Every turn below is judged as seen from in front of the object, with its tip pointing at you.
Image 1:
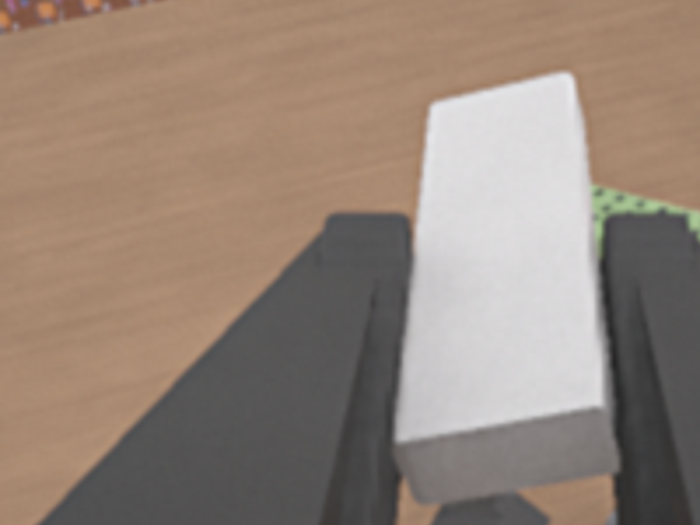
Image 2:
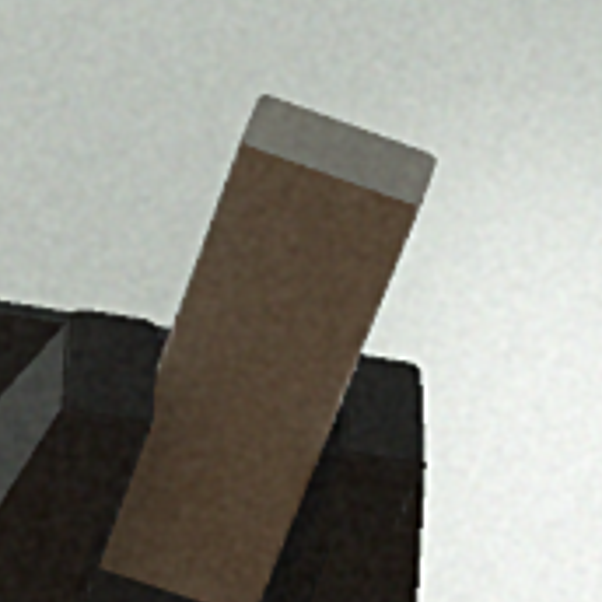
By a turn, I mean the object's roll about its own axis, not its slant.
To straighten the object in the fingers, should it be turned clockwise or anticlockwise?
anticlockwise

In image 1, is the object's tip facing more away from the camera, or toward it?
away

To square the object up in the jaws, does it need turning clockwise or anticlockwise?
anticlockwise

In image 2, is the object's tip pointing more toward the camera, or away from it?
toward
